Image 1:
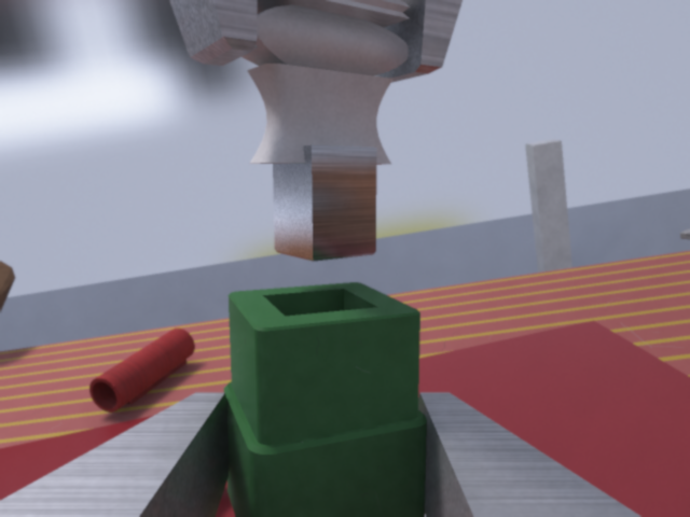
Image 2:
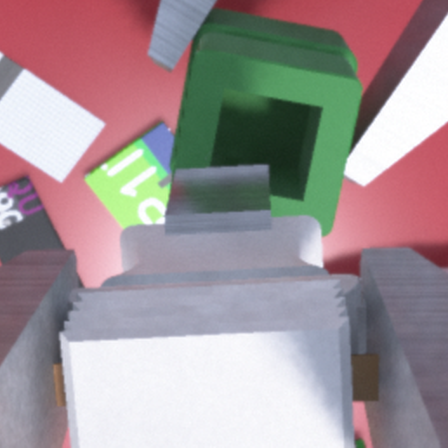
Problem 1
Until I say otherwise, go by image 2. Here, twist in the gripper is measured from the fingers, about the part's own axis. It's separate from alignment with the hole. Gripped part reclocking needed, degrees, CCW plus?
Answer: -3°
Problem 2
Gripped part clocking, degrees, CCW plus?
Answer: +3°
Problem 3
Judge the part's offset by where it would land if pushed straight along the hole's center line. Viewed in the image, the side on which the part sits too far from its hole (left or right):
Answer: Left
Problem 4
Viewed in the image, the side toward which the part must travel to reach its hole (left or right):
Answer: Right
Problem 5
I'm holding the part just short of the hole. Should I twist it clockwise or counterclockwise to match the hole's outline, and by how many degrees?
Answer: Clockwise, 14 degrees.
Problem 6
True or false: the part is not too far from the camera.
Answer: False
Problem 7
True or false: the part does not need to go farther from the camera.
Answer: True
